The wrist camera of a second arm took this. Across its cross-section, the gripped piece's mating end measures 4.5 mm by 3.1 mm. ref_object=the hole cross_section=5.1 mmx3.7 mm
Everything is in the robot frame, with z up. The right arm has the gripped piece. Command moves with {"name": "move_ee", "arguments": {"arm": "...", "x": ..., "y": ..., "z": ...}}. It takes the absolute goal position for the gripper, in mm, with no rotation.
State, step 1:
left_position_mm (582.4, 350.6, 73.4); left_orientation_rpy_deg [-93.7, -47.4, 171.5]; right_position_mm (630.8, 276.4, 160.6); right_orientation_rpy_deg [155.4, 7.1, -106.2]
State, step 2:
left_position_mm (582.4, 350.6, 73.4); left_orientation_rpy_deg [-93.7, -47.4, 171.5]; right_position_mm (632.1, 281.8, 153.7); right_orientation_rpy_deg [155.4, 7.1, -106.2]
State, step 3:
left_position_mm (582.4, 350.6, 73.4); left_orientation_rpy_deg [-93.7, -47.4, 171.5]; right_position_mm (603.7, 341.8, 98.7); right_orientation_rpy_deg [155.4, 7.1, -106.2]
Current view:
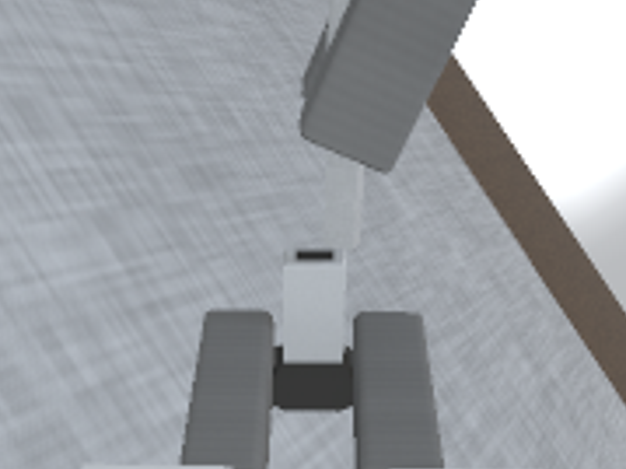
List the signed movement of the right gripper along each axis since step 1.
(-27.1, 65.4, -61.9)
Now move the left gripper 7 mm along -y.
{"name": "move_ee", "arguments": {"arm": "left", "x": 582.4, "y": 343.6, "z": 73.4}}
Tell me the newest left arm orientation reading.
[-93.7, -47.4, 171.5]
